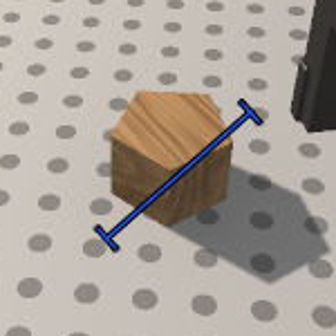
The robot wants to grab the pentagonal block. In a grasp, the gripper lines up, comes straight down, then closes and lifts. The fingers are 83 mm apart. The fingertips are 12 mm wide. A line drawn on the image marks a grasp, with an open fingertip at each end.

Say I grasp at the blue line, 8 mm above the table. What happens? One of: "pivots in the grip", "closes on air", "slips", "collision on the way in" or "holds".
holds
